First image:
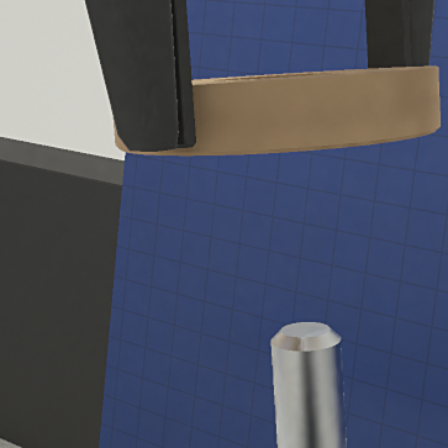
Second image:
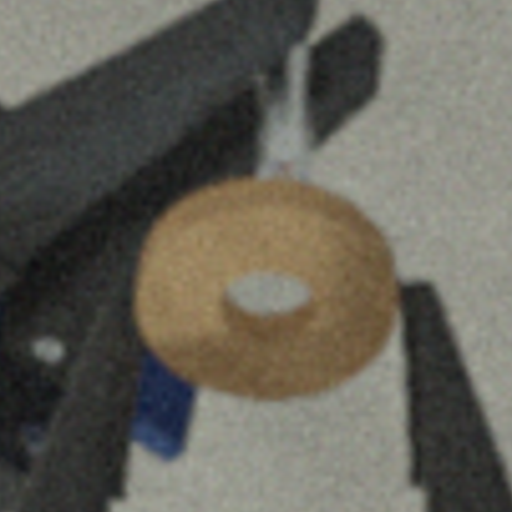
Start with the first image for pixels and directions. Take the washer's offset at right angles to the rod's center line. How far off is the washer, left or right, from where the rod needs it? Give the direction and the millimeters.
2 mm left
